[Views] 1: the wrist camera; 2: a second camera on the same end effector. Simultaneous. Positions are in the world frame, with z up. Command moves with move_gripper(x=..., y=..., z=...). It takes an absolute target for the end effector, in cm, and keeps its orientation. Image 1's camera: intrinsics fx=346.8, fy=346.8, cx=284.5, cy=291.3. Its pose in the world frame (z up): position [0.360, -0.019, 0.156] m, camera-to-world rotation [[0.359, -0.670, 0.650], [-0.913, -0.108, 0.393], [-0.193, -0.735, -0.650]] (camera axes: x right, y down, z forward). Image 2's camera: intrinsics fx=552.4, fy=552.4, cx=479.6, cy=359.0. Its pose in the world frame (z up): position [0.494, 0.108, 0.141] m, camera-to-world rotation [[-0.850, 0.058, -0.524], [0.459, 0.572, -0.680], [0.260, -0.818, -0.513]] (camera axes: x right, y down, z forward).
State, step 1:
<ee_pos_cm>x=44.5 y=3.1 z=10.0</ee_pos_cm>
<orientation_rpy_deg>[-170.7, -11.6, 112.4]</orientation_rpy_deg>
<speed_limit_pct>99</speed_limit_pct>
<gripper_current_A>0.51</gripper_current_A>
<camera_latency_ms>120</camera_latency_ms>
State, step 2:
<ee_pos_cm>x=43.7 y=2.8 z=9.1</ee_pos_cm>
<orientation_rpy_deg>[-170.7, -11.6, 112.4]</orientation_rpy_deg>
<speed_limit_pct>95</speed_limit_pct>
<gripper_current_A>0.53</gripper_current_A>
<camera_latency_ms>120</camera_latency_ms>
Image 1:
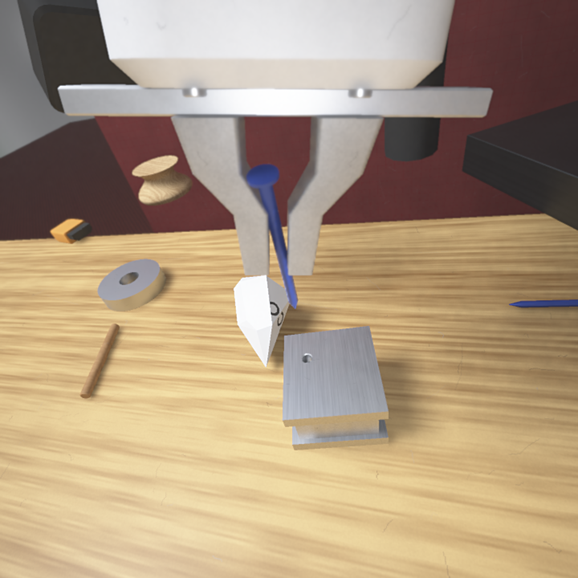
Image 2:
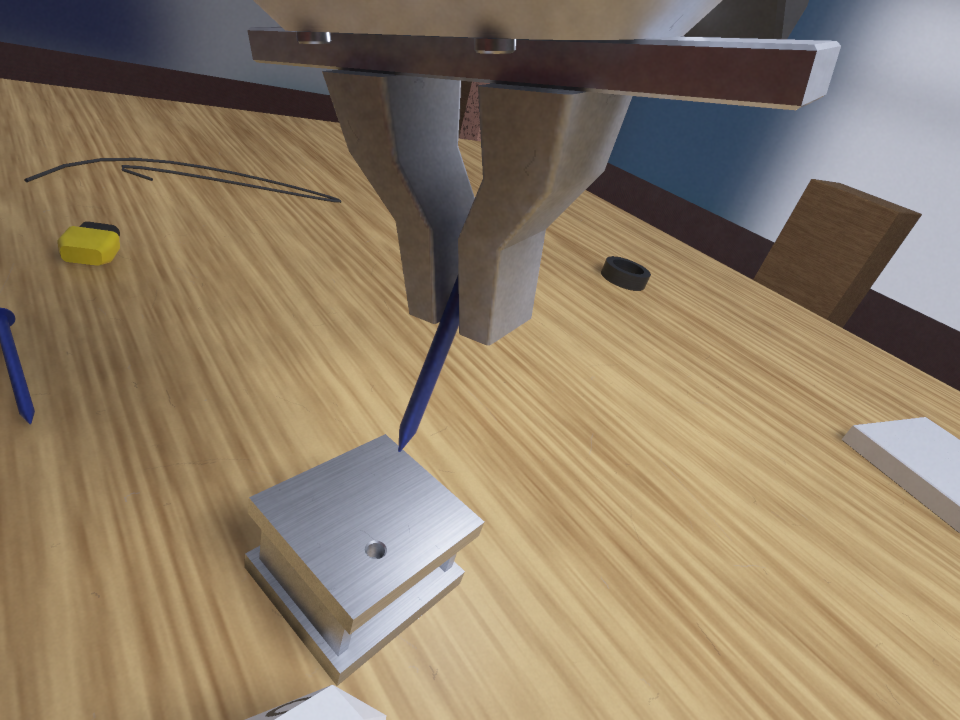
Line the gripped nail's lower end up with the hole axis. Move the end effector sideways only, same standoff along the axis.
move_gripper(x=43.7, y=2.8, z=9.1)
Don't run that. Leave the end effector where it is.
move_gripper(x=43.7, y=2.8, z=9.1)
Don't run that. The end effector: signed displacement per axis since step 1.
x=-0.8 y=-0.3 z=-0.9
